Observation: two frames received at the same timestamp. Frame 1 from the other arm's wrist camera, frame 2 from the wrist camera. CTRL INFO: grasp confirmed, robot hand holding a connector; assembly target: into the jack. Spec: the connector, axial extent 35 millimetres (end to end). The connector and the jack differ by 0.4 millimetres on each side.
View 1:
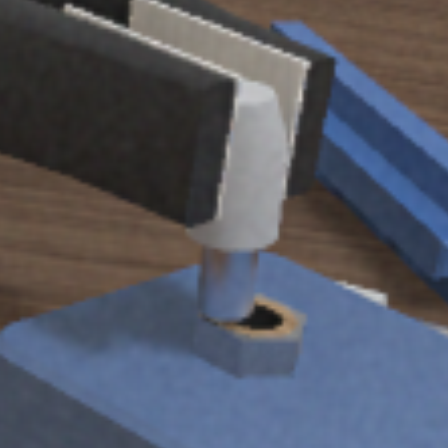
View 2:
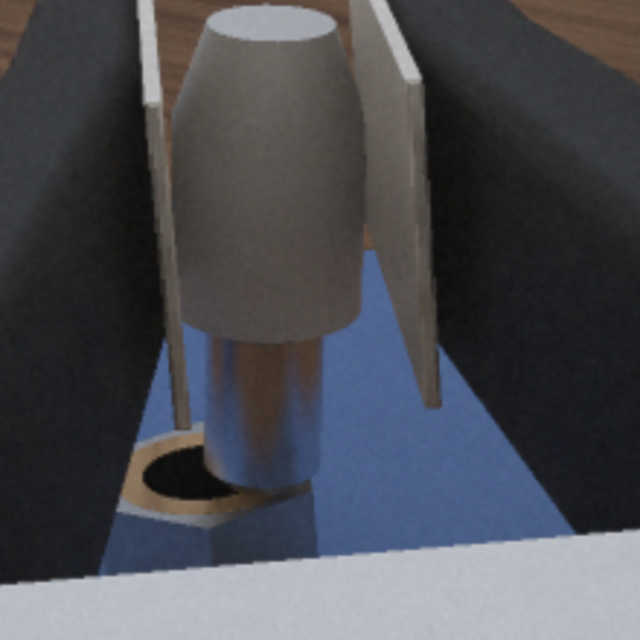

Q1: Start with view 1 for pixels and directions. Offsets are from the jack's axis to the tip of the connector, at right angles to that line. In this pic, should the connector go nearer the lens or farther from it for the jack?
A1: Farther
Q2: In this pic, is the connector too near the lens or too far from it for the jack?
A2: Too near
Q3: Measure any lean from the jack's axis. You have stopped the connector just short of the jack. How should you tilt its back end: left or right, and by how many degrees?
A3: Right, 4°
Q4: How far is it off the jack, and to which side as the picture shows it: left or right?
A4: 4 mm to the left
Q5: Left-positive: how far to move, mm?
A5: -4 mm
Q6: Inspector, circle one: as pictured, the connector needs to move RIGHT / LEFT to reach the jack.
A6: Right
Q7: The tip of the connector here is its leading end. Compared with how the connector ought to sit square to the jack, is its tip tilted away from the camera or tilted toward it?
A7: Away from the camera
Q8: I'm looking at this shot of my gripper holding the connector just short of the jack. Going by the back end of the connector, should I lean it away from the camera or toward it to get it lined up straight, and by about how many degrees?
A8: Away from the camera, 3°
